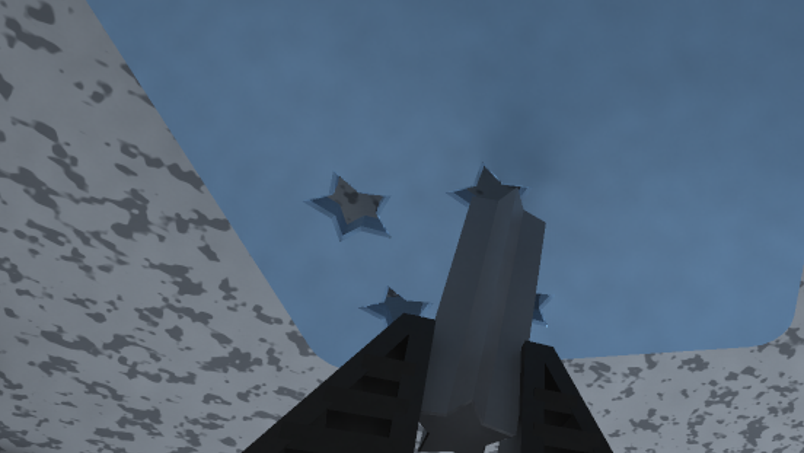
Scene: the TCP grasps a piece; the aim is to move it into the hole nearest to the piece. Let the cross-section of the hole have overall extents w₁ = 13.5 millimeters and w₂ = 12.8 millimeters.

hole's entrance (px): (492,202)
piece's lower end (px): (506,218)
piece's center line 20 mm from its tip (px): (491,288)
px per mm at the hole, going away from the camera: 4.5
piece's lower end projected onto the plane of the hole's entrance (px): (509,195)

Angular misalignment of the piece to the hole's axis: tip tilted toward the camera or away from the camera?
away

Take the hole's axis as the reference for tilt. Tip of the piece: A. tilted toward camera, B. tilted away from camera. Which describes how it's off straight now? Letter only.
B

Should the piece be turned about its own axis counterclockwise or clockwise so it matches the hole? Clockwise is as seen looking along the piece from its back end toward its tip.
counterclockwise

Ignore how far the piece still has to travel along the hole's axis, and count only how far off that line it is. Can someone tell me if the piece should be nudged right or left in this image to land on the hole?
It should be nudged left.

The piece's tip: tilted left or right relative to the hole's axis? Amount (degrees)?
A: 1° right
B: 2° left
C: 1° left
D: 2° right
D

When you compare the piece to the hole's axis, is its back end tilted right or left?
left

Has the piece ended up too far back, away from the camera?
No

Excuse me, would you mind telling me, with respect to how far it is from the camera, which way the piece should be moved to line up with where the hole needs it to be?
Farther from the camera
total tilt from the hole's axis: 5°
